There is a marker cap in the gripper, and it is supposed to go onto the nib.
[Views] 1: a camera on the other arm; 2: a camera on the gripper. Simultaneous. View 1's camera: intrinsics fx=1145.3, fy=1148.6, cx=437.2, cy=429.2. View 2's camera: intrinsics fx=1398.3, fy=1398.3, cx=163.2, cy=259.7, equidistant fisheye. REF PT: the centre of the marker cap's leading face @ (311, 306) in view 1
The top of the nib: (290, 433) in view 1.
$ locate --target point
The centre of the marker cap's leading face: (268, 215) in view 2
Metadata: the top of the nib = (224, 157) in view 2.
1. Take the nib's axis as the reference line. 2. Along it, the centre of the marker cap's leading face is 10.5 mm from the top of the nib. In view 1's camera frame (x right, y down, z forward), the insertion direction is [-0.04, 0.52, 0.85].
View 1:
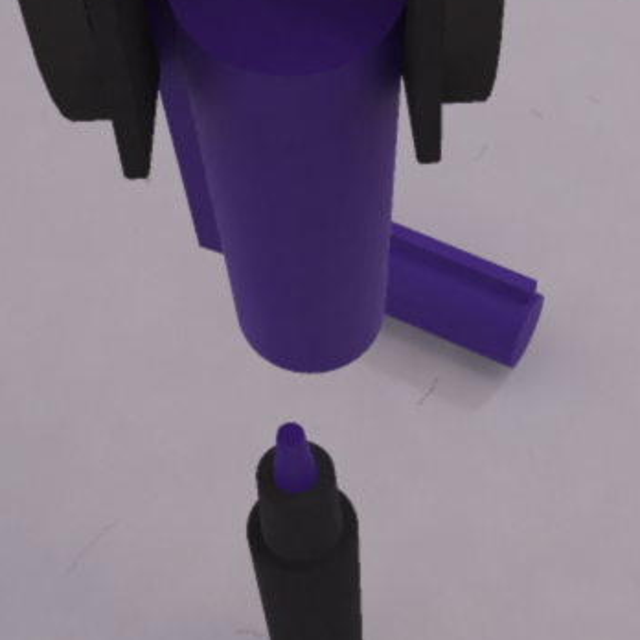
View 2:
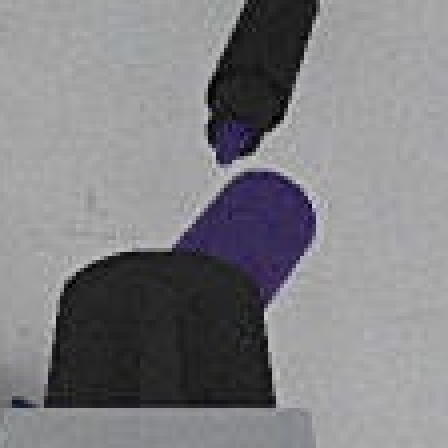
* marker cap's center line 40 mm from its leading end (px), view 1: (292, 41)
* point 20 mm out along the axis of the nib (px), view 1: (275, 314)
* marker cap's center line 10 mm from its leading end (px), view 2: (241, 249)
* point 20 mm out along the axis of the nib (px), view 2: (199, 223)
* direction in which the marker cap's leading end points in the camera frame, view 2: [0.41, -0.47, 0.78]
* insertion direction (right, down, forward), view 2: [0.20, -0.50, 0.84]
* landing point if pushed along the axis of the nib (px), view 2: (278, 181)
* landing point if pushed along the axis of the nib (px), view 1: (316, 367)

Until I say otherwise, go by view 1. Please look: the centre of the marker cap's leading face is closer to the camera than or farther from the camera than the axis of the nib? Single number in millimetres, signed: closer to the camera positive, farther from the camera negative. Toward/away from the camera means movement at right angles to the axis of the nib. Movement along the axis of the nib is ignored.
-7.8

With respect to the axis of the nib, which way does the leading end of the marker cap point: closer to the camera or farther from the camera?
farther

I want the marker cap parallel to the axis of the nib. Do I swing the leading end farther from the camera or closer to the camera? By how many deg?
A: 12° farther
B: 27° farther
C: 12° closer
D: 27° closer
C
